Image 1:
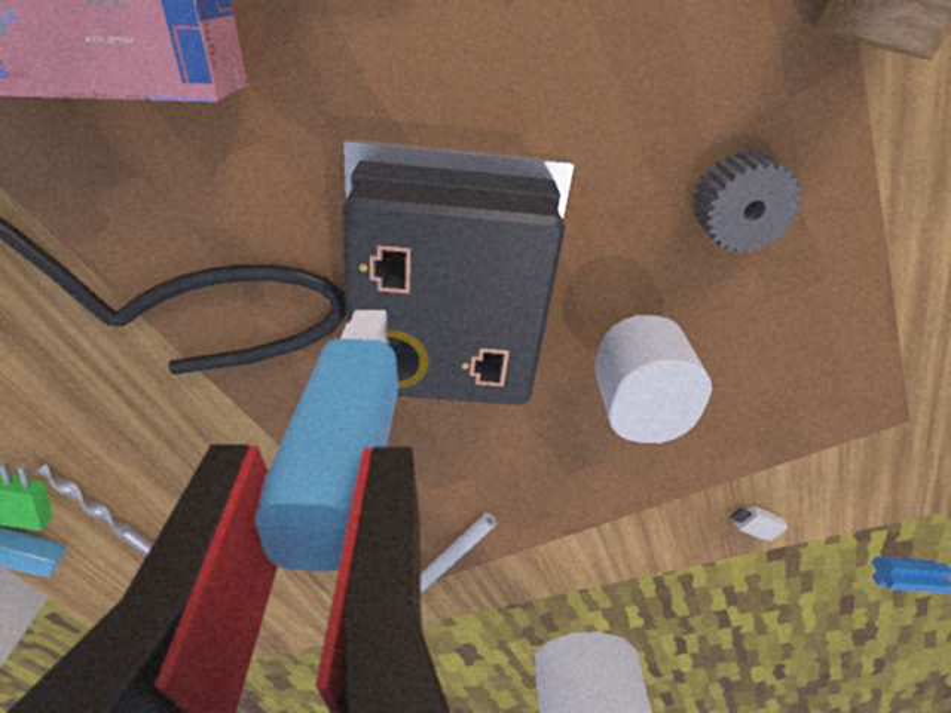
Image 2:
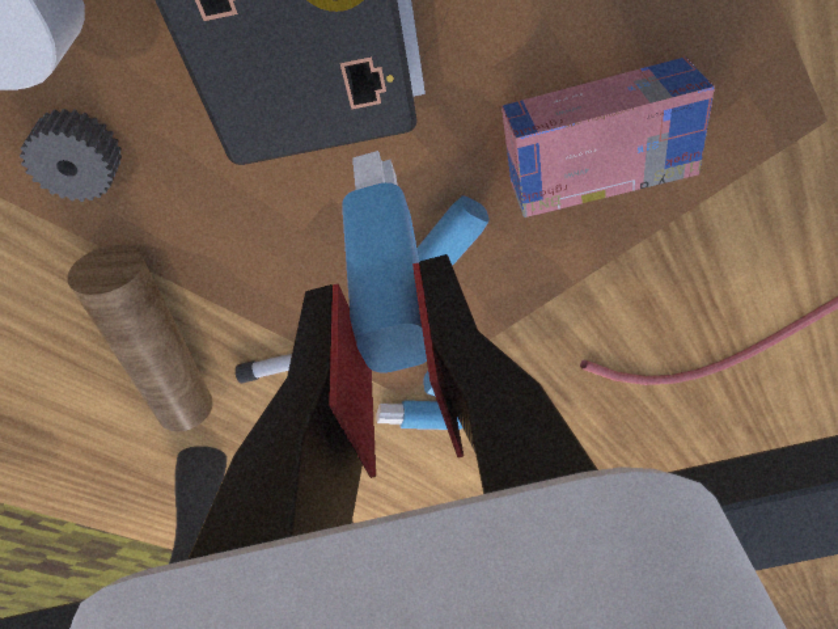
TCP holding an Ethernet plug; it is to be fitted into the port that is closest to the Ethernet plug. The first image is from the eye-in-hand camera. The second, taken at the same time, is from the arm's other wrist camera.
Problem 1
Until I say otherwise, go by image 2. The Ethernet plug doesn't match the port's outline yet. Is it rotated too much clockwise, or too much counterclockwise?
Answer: It's rotated too much counterclockwise.

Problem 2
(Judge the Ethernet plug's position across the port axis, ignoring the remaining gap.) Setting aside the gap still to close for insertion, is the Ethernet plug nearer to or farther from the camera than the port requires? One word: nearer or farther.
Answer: farther

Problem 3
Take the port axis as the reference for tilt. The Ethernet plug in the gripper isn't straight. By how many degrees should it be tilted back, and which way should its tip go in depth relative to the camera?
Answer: 2°, tip away from the camera

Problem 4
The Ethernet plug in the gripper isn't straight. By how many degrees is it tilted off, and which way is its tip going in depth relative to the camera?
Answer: 2°, tip toward the camera
